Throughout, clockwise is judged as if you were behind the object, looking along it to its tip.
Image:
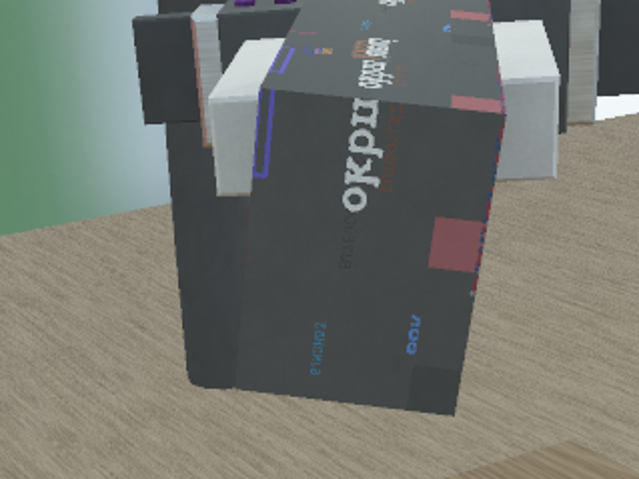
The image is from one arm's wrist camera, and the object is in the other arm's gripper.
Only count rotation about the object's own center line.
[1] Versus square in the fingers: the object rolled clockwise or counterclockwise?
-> counterclockwise
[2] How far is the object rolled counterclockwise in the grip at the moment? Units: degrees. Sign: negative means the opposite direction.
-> +9.4
